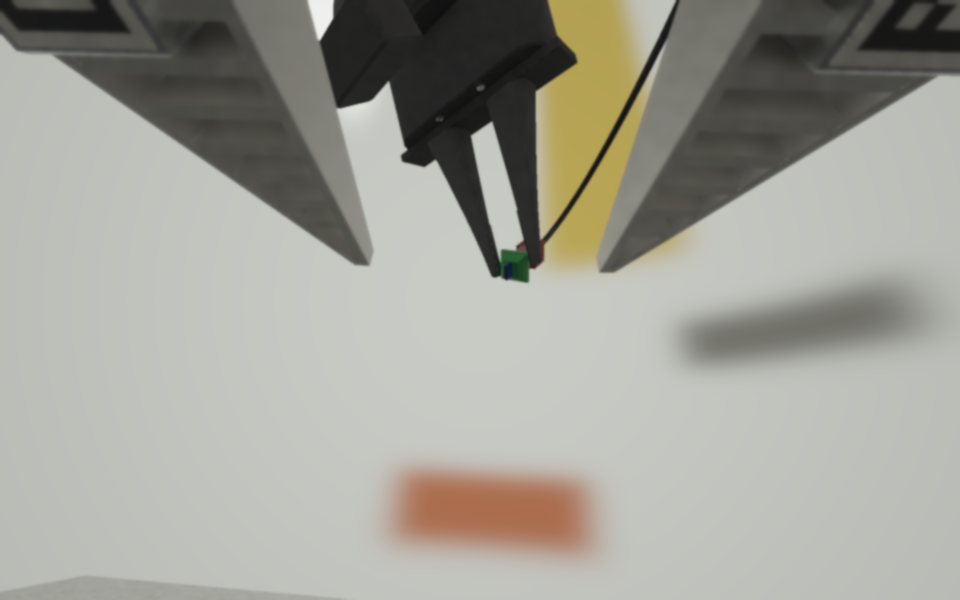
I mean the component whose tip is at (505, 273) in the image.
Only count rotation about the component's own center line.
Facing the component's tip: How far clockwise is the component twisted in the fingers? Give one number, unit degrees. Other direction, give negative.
25.8
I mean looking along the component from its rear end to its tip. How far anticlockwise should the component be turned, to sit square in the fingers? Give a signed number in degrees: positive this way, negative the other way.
-25.8
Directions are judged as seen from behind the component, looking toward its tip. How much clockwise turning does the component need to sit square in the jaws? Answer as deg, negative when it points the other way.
25.8
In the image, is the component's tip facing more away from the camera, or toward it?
toward
